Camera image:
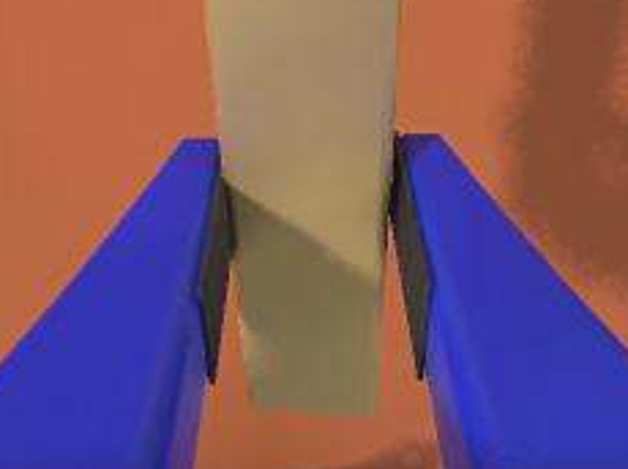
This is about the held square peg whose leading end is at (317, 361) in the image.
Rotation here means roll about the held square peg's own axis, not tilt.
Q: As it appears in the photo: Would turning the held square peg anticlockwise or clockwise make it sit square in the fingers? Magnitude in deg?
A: anticlockwise, 7°
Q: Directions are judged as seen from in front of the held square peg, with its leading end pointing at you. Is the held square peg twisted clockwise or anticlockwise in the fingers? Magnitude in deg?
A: anticlockwise, 7°
